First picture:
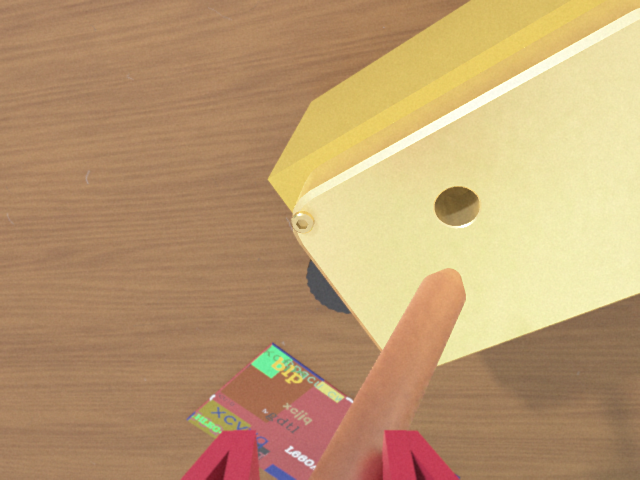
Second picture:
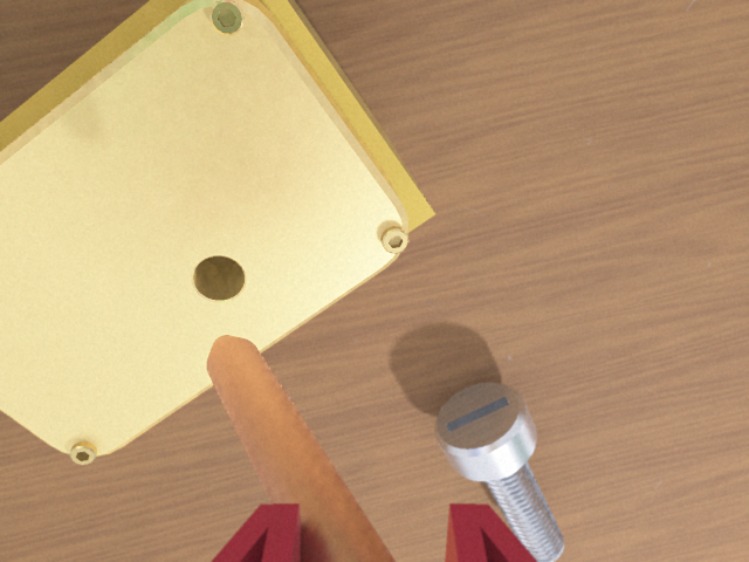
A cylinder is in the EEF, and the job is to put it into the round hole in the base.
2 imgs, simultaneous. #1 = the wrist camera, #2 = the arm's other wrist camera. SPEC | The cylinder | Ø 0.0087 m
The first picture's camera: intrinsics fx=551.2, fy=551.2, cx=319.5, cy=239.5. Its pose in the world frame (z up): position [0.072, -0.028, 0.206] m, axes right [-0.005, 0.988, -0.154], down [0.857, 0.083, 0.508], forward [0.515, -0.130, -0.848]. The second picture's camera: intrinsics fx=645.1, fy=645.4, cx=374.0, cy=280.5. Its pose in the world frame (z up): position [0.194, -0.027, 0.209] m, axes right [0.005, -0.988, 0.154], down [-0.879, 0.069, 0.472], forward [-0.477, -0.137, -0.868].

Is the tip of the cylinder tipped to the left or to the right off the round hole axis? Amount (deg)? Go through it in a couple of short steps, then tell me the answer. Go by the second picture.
Tip at [224, 346]
30 mm back along its center line: [285, 454]
If it were straight, that would be at [213, 478]
The difference has a component of 69.8 px to the right
At about 7.86 px/mm, that's 69.8 / 7.86 = 8.9 mm
Its rear end leans asin(8.9 / 30) = 17° that way, so its tip points to the left
So: Left, 17 degrees
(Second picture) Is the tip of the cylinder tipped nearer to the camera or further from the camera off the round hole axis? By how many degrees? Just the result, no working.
Further, 6 degrees
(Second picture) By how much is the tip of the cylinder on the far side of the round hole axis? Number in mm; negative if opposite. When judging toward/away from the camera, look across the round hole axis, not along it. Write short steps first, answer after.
The second picture: tip at [224, 346], round hole at [219, 279]
The first picture: tip at [450, 277], round hole at [457, 207]
Let g be the gap along the axis, d the offset away from the second picture's camera, and s the offset to the right in the second picture
s ≈ 2.2 mm
In the second picture it looks 11.0 mm out along the axis: 0.47 g + 0.88 d - 0.02 s = 11.0
In the first picture it looks 13.2 mm out along the axis: 0.46 g - 0.81 d - 0.37 s = 13.2
Solving: g = 27.1 mm, d = -1.9 mm
So: -1.9
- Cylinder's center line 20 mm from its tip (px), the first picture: [417, 343]
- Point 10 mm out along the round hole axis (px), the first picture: [459, 228]
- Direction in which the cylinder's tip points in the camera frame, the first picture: [0.45, -0.49, 0.74]
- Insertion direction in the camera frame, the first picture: [0.15, -0.51, 0.85]
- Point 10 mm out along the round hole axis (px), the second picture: [216, 304]
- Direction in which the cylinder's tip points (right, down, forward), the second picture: [-0.45, -0.39, 0.80]
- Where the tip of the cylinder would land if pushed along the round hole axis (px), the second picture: [231, 272]
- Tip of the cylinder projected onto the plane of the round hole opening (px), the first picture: [445, 212]
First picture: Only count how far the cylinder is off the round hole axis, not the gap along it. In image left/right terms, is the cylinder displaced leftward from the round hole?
Yes
